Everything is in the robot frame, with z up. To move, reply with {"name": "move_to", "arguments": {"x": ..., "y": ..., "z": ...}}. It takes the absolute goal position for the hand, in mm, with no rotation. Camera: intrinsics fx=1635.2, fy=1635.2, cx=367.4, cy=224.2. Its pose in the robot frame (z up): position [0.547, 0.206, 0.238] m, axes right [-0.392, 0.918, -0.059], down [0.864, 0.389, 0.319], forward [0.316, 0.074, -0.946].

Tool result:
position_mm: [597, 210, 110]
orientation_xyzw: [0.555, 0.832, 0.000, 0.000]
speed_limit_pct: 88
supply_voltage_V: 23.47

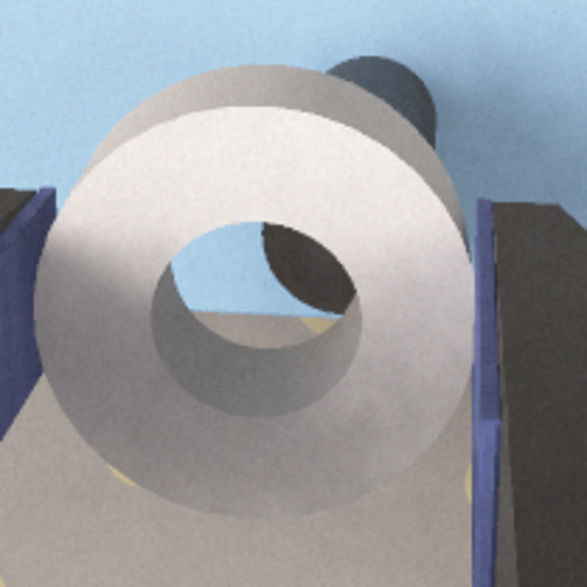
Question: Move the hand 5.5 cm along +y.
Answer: {"name": "move_to", "arguments": {"x": 597, "y": 265, "z": 110}}
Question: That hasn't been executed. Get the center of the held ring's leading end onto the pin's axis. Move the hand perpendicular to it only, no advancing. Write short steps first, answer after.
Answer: Now at [597, 210, 110]
Move by [-2, 6, 0]
x: 597 - 2 = 595
y: 210 + 6 = 216
z: 110 + 0 = 110
So: {"name": "move_to", "arguments": {"x": 595, "y": 216, "z": 110}}
